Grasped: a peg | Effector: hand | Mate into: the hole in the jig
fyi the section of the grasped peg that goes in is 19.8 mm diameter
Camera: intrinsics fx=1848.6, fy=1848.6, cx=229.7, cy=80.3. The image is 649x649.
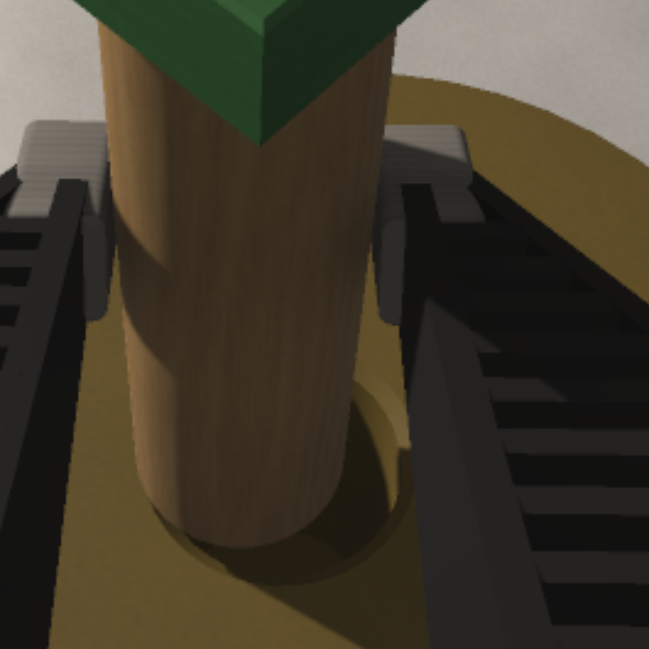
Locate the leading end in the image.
(239, 448)

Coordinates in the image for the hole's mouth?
(279, 454)

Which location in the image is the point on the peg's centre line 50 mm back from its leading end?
(245, 152)

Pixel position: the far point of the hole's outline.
(281, 347)

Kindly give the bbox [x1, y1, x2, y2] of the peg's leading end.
[136, 355, 343, 546]

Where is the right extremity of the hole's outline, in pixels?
(402, 458)

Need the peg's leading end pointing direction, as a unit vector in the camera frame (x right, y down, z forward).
[0.00, 0.59, 0.81]

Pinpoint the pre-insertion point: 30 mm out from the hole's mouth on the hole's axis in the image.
(287, 290)

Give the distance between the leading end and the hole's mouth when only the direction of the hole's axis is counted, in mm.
3.8 mm

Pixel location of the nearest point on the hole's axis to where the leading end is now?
(280, 436)

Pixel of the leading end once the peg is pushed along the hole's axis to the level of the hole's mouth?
(239, 466)

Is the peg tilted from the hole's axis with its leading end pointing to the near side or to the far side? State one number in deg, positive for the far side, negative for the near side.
2

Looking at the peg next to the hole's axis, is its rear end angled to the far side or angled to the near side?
Near side

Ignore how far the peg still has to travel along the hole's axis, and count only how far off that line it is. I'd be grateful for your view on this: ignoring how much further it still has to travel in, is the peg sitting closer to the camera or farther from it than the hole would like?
closer

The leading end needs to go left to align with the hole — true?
No

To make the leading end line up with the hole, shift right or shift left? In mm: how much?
Right, 3.8 mm
